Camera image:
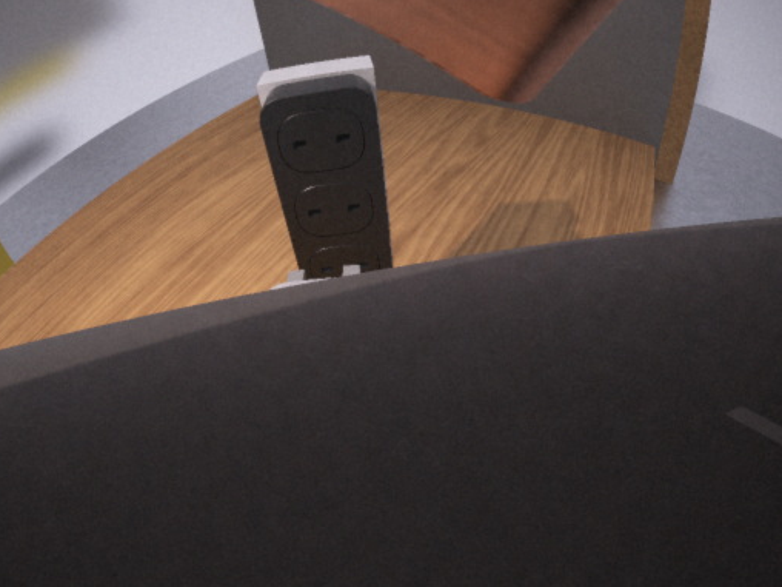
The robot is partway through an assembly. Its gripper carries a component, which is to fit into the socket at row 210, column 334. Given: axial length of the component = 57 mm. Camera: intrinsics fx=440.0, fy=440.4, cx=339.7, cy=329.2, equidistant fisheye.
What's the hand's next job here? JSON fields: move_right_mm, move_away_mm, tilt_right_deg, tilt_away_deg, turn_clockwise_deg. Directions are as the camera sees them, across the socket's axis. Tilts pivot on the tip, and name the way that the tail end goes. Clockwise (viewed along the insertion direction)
{"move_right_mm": 4.3, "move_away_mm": 19.4, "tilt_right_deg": 3, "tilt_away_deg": 1, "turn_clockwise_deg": 0}
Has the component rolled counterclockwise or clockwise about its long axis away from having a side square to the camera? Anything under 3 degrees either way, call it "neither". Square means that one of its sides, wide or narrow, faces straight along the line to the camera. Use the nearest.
Counterclockwise
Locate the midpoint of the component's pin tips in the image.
(324, 270)
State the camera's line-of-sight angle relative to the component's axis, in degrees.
40
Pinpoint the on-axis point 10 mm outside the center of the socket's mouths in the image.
(334, 220)
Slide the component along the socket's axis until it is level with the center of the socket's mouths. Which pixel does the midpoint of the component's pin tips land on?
(326, 180)
